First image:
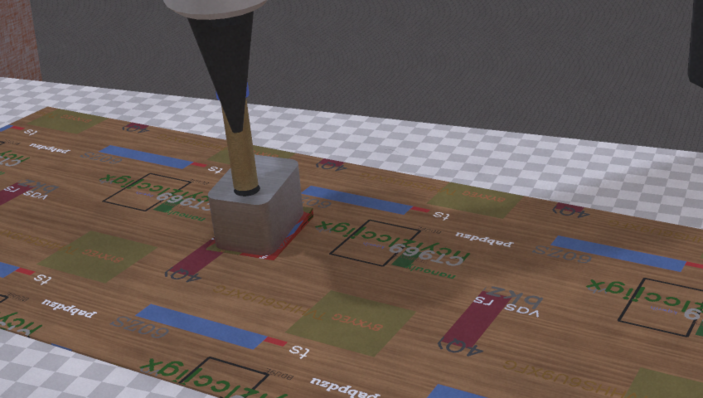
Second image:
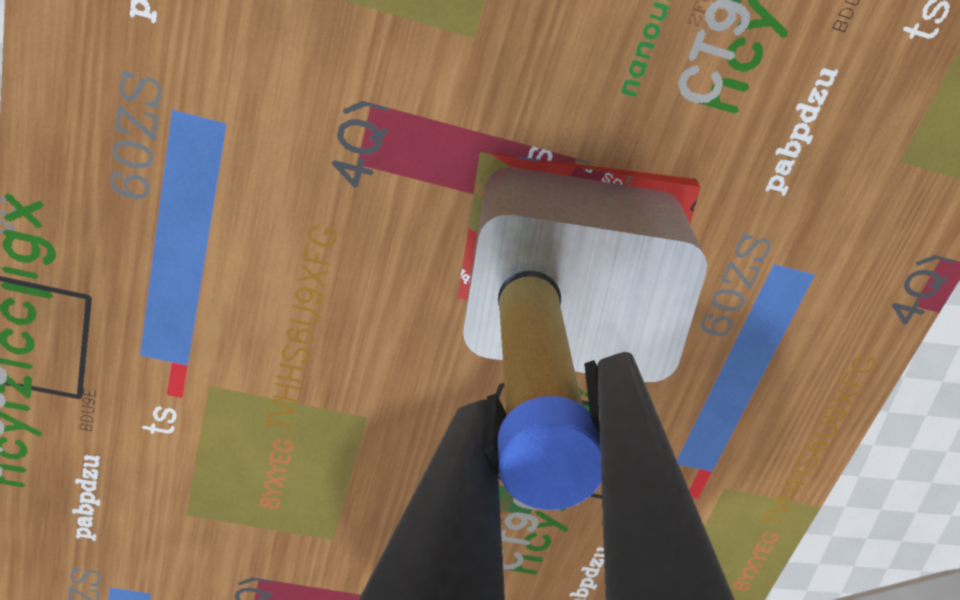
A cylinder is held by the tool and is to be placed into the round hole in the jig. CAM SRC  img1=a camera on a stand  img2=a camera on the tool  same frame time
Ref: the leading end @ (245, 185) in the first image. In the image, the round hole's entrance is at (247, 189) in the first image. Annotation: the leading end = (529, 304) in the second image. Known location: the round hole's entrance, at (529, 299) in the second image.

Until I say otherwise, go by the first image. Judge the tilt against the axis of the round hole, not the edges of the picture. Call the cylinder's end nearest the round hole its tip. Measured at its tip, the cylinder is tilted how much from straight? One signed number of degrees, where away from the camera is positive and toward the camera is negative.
-3.6°
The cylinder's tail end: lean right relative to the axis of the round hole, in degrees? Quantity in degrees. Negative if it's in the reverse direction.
-0.4
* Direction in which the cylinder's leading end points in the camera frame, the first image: [0.09, 0.88, 0.46]
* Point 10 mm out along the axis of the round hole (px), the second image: (529, 319)
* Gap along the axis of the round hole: 3.0 mm
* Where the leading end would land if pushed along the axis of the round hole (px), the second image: (528, 298)
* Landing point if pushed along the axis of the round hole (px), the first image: (246, 189)
